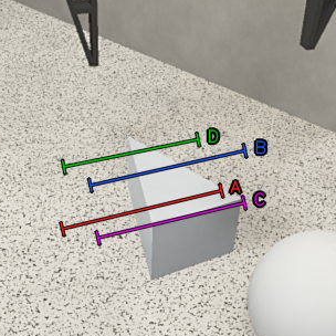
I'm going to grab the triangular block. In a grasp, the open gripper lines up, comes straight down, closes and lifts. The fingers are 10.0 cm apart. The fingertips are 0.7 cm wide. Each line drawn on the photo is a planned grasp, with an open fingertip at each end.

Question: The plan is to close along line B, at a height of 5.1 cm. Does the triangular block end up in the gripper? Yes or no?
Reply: No
